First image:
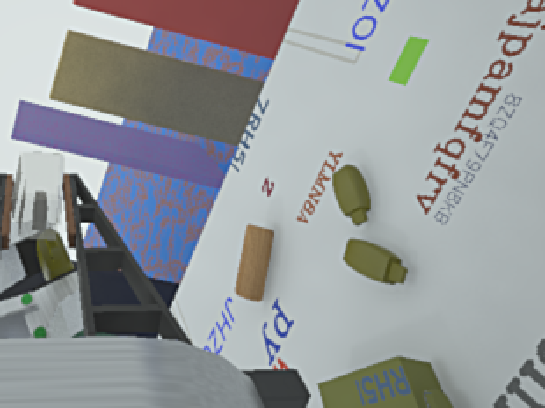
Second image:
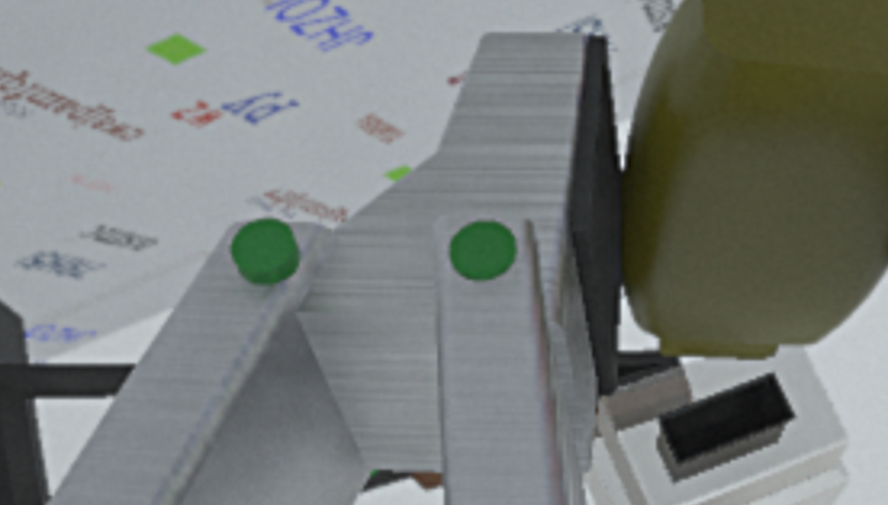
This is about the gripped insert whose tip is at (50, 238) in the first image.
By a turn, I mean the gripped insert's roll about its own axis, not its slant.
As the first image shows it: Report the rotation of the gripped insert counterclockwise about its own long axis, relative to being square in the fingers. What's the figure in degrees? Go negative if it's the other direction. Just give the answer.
-3.8

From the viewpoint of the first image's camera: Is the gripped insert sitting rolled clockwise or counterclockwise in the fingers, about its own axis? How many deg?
3.8° clockwise
